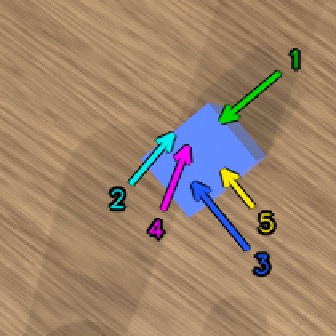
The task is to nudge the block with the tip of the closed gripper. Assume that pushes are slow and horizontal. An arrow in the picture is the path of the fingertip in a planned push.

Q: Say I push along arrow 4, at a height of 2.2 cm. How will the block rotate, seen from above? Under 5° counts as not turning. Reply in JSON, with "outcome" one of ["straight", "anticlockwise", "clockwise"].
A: {"outcome": "clockwise"}
